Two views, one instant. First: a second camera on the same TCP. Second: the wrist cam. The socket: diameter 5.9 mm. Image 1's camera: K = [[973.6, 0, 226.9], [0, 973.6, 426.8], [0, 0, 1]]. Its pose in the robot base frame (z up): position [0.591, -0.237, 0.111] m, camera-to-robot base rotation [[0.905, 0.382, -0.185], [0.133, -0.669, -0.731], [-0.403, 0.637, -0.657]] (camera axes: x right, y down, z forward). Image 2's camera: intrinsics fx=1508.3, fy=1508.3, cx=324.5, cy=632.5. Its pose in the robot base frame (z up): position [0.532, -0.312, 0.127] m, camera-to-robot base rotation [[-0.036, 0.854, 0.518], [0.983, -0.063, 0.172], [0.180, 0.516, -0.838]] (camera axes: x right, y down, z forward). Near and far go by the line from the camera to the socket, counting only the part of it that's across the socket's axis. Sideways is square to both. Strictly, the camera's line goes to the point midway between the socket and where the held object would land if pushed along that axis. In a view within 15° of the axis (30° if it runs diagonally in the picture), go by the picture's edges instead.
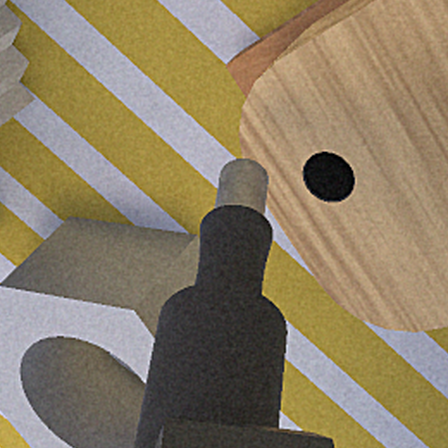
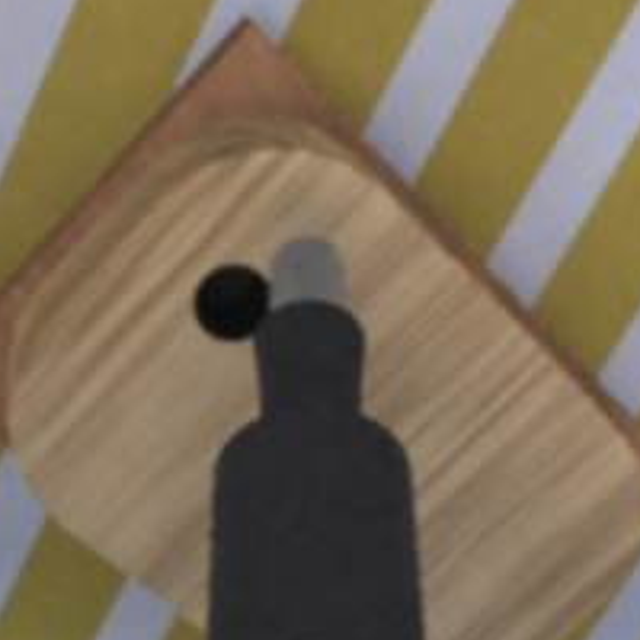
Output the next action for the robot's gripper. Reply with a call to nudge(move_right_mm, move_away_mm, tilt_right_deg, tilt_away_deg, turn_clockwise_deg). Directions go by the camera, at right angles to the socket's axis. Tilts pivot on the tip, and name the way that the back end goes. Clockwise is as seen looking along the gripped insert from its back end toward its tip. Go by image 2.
nudge(-6.0, 4.2, 15, -14, 0)
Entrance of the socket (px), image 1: (328, 177)
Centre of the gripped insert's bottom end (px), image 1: (244, 177)
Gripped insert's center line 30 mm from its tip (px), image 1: (211, 404)
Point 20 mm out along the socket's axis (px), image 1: (262, 270)
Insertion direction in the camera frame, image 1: [0.40, -0.64, 0.66]
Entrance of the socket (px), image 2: (233, 303)
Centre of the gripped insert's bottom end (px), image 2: (307, 266)
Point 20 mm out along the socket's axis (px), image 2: (272, 404)
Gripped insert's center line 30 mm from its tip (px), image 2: (314, 591)
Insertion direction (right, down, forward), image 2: [-0.18, -0.52, 0.84]
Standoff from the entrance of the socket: 11.1 mm
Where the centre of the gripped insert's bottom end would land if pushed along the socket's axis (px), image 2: (282, 220)
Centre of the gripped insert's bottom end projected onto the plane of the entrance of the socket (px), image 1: (283, 130)
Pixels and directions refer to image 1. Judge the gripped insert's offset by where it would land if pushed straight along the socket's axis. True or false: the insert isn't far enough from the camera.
True
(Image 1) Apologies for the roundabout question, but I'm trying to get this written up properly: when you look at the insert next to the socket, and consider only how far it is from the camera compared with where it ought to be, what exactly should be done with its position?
Move it farther from the camera
